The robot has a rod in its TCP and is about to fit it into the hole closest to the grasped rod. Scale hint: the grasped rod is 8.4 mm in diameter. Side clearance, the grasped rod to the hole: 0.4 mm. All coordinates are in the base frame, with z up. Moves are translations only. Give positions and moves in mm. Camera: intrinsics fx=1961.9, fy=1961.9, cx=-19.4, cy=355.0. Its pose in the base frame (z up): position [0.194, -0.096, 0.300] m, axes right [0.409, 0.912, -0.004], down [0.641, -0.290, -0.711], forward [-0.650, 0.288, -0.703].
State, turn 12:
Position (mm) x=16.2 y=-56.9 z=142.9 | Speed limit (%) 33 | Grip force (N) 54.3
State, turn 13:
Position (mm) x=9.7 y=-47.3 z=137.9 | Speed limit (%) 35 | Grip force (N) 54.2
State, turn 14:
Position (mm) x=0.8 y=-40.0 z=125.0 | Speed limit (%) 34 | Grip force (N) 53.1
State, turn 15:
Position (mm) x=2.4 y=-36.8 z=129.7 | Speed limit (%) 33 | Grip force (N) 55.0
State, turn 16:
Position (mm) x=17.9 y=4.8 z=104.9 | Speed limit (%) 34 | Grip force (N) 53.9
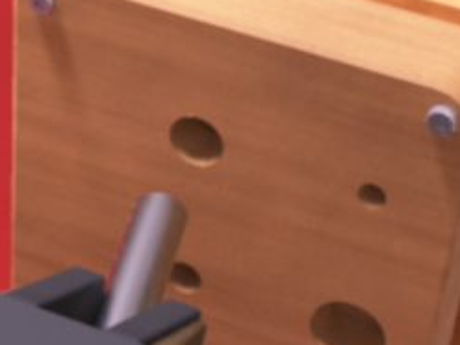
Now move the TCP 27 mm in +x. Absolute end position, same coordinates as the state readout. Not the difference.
x=44.9 y=4.8 z=104.9
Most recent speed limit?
34%
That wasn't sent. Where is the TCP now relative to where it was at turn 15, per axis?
x=15.5 y=41.6 z=-24.8
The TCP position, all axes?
x=17.9 y=4.8 z=104.9
